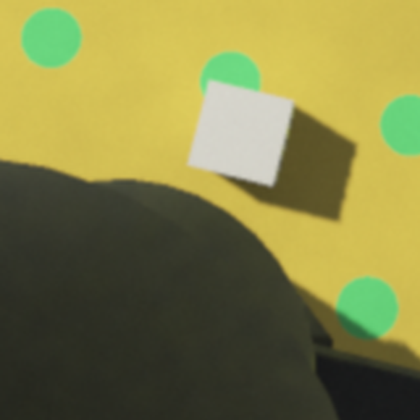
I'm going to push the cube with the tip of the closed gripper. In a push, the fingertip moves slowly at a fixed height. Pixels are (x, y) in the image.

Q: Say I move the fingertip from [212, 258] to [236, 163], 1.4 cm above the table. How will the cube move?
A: It slides along with almost no turn.
